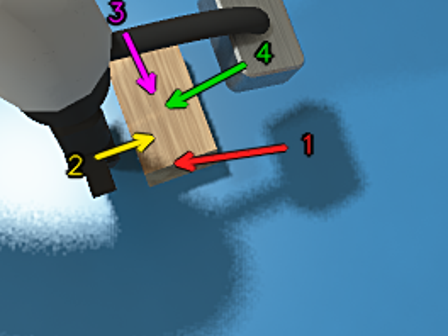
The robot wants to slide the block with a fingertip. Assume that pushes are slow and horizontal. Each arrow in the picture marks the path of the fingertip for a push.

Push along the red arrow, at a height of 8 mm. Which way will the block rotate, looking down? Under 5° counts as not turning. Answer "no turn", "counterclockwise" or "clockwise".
clockwise
